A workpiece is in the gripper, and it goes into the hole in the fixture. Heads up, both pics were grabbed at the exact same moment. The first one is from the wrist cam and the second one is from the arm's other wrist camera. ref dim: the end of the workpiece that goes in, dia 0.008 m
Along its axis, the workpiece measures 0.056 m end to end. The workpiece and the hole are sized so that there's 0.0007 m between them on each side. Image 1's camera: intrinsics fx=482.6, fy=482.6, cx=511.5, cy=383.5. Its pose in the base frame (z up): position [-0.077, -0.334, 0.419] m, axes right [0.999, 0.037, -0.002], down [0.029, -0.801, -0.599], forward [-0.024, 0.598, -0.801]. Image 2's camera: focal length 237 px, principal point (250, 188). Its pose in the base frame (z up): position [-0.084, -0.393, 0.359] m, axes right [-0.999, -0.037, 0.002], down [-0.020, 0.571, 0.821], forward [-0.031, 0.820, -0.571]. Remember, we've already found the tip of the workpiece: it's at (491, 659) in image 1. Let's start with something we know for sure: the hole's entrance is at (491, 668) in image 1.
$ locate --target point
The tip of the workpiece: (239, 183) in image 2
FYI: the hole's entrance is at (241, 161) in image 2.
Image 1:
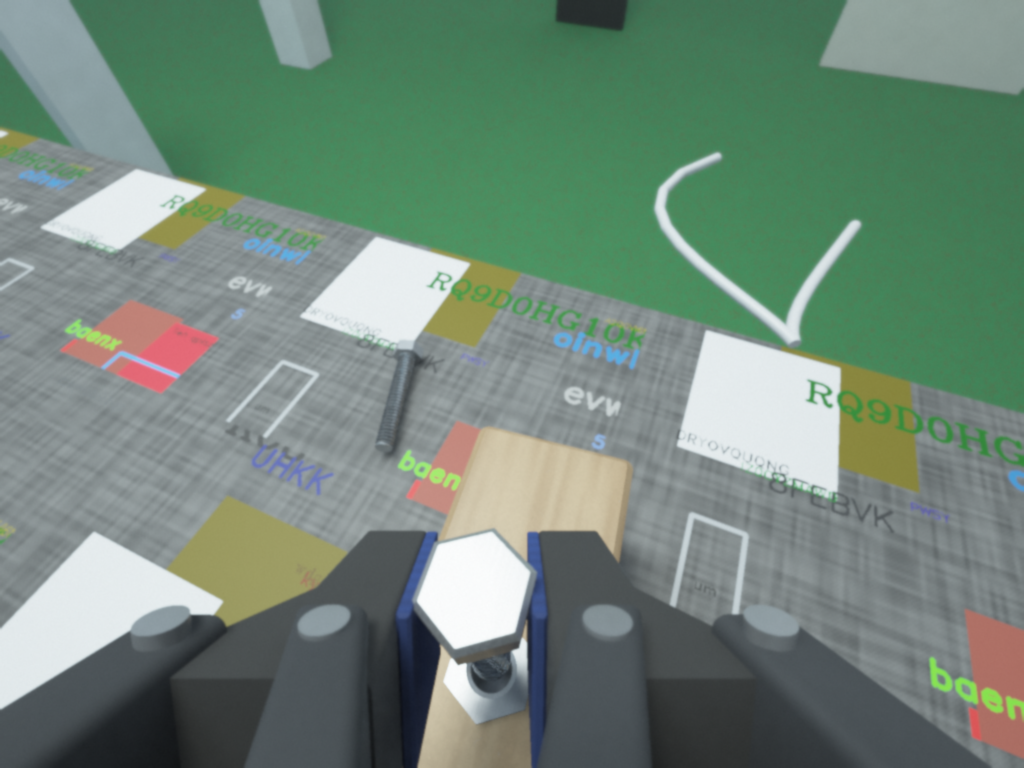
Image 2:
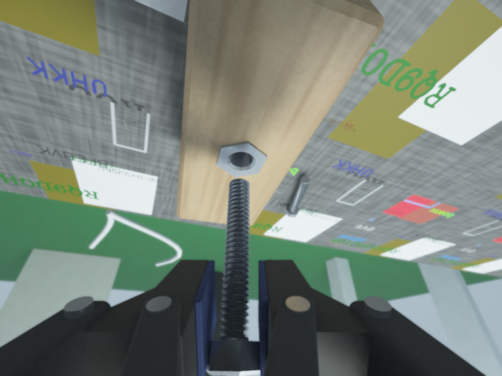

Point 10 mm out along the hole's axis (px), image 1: (489, 661)
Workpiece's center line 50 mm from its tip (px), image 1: (477, 600)
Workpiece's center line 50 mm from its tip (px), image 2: (234, 342)
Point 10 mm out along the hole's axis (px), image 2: (240, 181)
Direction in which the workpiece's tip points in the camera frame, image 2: [0.00, -0.82, 0.57]
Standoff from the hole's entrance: 0.0107 m
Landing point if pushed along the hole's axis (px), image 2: (240, 162)
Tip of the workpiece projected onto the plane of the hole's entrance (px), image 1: (493, 665)
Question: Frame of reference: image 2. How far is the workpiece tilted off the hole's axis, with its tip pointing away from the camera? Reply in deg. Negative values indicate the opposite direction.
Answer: 0
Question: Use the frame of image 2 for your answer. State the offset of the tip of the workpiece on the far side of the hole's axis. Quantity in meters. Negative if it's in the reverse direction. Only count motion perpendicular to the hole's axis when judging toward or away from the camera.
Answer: +0.0005
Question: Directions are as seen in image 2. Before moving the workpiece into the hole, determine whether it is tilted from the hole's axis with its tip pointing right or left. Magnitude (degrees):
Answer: 0°
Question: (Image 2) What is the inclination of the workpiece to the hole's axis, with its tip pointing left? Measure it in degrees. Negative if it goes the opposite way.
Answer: 0
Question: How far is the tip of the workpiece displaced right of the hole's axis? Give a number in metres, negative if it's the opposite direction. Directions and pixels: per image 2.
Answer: -0.0004
